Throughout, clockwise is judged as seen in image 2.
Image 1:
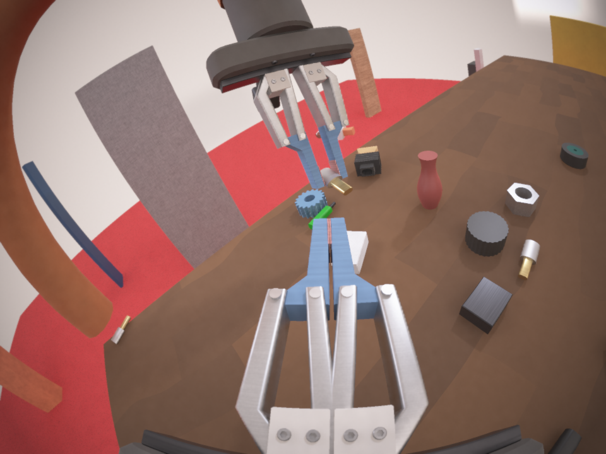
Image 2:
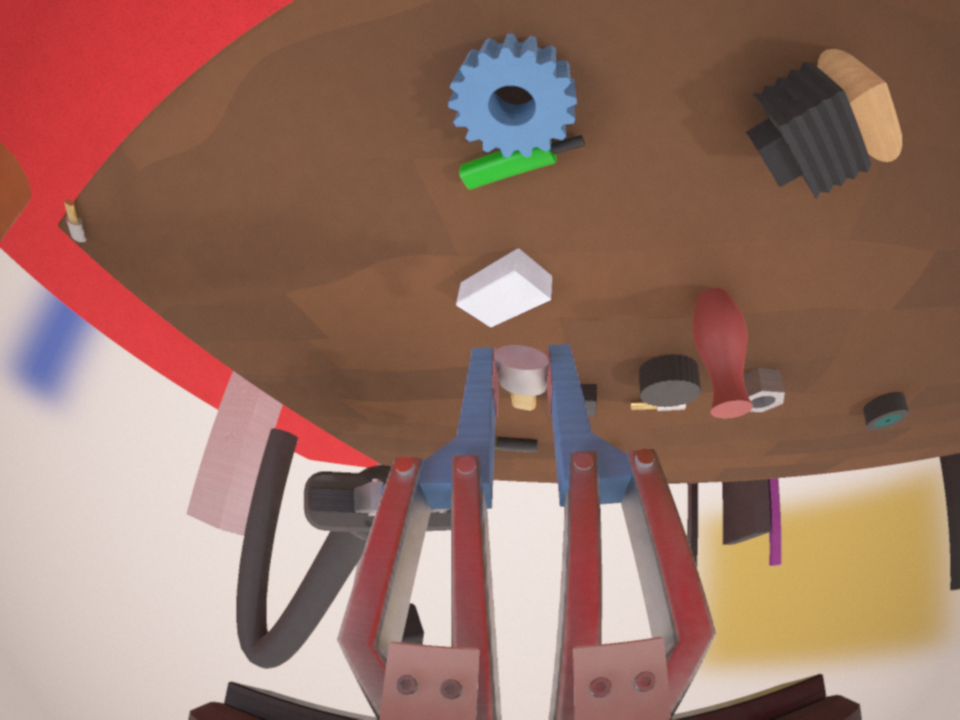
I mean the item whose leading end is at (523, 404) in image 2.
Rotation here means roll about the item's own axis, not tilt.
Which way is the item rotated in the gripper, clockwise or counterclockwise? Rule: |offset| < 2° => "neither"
clockwise
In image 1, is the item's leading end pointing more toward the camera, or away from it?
toward
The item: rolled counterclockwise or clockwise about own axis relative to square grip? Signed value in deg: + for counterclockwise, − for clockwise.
-13.2
